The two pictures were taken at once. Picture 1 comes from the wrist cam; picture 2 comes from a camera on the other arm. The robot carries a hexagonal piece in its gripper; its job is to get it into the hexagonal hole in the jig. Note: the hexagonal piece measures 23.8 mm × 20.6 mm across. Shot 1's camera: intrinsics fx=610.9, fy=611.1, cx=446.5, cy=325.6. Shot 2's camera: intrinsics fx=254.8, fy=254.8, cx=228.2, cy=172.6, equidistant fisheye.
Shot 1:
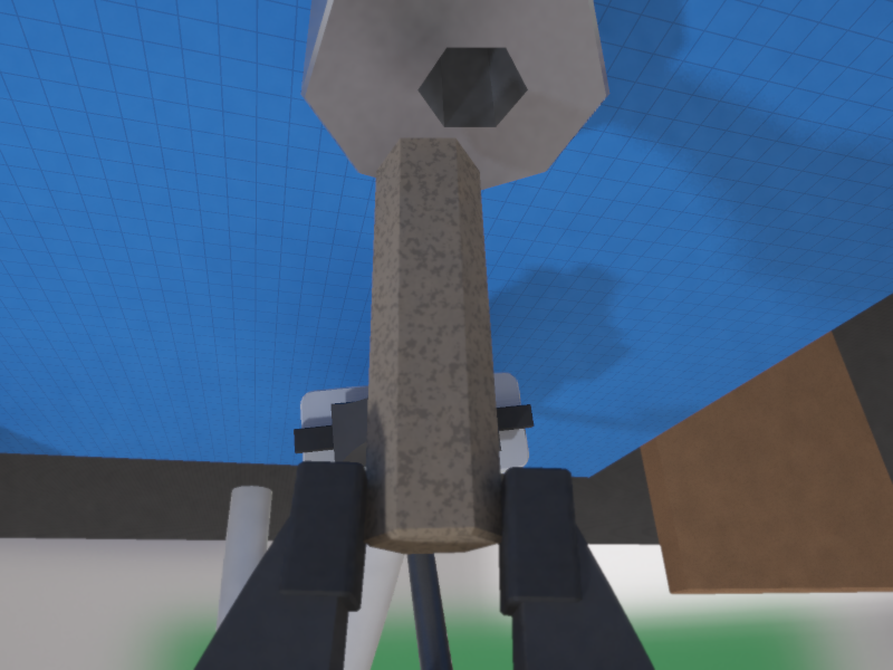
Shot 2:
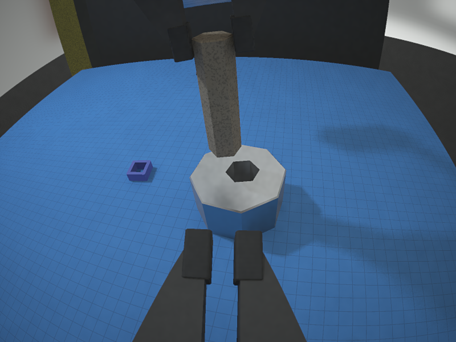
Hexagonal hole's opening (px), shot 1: [473, 90]
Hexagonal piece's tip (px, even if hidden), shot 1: [427, 168]
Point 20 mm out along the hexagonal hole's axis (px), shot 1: [478, 148]
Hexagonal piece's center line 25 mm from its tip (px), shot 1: [429, 257]
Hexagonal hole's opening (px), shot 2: [242, 170]
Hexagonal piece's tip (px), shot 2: [225, 148]
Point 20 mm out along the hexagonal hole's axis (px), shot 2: [241, 151]
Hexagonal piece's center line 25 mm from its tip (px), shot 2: [222, 119]
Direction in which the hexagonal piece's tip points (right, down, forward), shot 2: [0.08, 0.70, 0.71]
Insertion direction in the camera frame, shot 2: [0.07, 0.72, 0.69]
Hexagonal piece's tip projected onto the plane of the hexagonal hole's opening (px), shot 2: [227, 173]
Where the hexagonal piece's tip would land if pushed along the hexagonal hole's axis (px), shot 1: [425, 94]
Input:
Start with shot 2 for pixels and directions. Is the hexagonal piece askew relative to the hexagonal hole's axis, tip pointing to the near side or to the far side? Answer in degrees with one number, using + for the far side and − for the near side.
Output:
1
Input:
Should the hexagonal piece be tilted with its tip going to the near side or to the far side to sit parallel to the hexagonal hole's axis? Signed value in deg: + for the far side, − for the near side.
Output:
-1
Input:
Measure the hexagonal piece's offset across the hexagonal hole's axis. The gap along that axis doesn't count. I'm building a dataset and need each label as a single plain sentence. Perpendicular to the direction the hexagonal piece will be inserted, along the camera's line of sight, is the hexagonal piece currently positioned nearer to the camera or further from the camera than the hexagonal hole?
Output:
It is positioned nearer to the camera.
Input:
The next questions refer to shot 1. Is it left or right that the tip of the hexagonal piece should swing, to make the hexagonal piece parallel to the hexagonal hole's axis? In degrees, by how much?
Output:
1° left
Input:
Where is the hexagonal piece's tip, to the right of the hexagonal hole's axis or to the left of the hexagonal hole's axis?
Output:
Left
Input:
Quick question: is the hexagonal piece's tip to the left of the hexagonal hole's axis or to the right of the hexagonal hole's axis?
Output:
Left
